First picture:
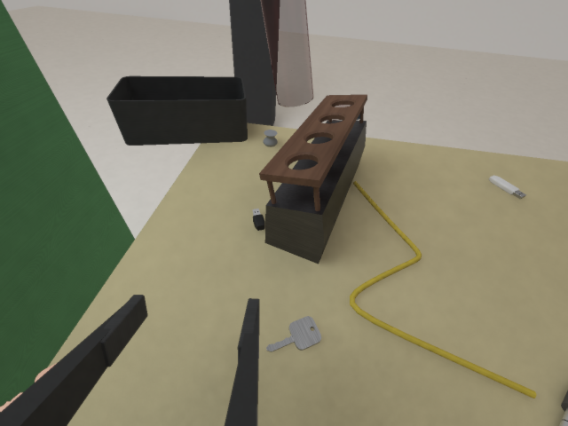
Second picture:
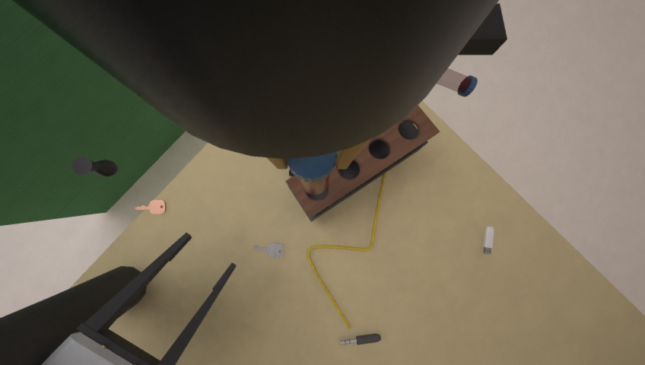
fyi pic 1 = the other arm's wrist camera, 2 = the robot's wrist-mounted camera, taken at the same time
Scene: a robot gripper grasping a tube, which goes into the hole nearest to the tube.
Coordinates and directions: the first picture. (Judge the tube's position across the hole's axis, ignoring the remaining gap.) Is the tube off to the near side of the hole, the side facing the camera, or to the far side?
near
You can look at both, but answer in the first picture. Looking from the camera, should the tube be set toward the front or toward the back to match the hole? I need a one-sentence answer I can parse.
It should be set toward the back.
